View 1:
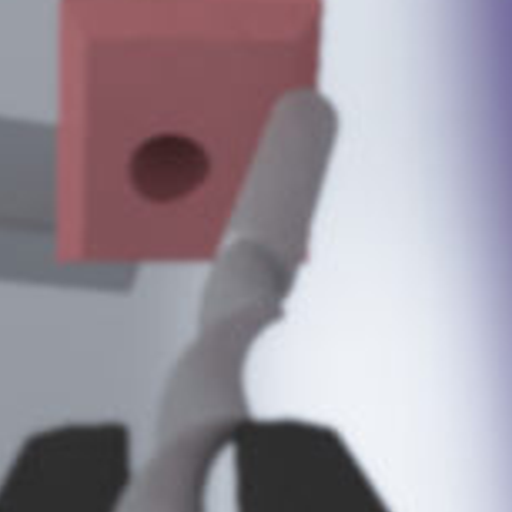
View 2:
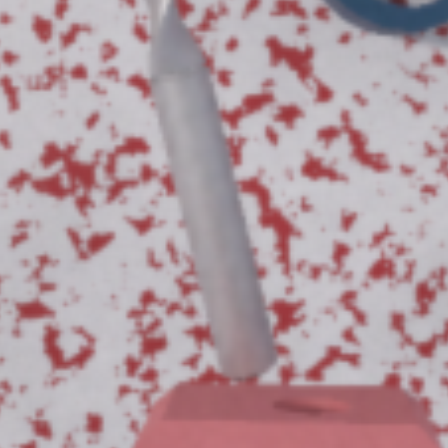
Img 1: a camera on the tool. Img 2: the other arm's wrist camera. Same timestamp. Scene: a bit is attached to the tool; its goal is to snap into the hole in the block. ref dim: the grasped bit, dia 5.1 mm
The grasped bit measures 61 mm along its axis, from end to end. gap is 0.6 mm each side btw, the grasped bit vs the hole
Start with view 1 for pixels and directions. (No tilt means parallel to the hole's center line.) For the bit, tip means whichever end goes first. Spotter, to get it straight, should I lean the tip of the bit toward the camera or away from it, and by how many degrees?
Toward the camera, 15.4°
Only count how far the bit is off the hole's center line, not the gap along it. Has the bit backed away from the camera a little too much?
No
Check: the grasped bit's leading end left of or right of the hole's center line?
Right
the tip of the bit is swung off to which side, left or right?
right
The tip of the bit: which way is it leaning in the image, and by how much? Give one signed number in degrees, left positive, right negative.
-10.7°
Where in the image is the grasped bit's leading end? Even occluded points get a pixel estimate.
[306, 119]
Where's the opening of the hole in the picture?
[169, 169]
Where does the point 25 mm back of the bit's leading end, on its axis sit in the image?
[259, 258]
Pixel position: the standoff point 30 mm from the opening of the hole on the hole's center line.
[181, 467]
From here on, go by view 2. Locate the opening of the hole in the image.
[311, 405]
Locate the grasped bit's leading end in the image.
[250, 369]
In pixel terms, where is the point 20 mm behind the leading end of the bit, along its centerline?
[197, 151]
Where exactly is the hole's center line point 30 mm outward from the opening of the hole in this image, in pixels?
[320, 30]
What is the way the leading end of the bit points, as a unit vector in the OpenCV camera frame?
[0.21, 0.96, 0.20]
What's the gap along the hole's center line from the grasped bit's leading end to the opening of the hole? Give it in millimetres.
1.0 mm
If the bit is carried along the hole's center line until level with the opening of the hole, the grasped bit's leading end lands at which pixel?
[250, 381]
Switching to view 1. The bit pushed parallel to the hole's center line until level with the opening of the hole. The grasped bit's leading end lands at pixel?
[305, 112]
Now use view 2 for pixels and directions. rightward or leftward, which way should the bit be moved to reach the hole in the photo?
rightward
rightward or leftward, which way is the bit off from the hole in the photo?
leftward
